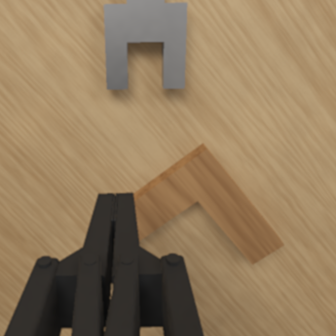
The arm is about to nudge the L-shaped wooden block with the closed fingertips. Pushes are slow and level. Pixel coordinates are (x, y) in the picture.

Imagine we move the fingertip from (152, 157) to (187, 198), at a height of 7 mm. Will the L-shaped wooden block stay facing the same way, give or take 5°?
Yes
